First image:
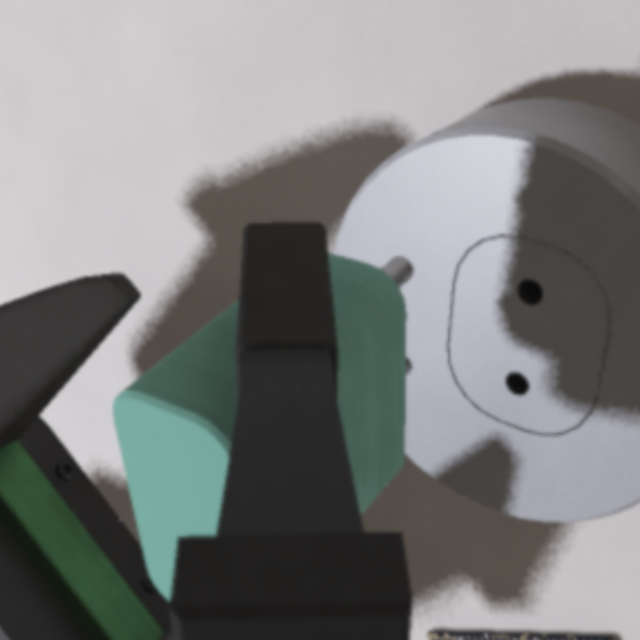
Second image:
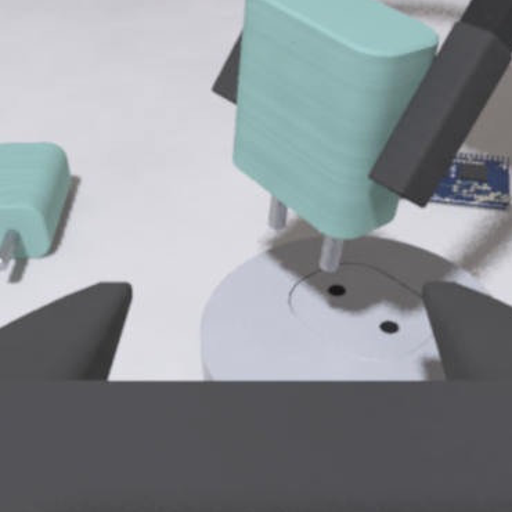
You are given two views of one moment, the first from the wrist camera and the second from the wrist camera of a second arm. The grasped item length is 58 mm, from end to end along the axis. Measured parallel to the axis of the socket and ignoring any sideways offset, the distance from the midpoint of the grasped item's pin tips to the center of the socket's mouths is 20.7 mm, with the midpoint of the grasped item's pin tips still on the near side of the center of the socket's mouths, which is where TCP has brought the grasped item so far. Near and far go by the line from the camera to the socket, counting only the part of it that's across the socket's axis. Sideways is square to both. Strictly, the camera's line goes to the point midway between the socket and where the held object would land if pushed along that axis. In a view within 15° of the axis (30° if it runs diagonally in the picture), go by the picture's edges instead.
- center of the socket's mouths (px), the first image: (523,339)
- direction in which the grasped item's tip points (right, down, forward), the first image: [0.56, -0.55, 0.62]
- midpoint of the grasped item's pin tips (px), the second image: (301,246)
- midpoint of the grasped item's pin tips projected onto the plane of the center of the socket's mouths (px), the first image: (465,272)
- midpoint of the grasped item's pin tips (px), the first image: (403,316)
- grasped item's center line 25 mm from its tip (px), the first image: (322,393)
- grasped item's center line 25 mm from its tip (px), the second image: (316,156)
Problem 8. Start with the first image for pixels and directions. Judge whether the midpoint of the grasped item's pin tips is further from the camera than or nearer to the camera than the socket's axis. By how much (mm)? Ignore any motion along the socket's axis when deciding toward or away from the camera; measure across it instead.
1.1 mm further
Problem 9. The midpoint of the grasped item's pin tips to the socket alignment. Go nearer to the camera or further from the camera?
nearer
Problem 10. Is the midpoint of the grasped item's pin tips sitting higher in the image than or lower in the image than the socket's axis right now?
higher
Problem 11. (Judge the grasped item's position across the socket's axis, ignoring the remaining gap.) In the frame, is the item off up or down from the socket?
up
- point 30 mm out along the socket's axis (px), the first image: (435,413)
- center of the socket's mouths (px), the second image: (362,308)
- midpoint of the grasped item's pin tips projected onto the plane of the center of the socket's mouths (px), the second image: (300,311)
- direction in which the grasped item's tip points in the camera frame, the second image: [-0.11, 0.77, 0.63]
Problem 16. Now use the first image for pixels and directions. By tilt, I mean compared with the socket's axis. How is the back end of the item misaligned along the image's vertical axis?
Tilted down
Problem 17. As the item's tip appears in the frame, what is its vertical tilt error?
Tip tilted up
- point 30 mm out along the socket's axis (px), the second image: (370,211)
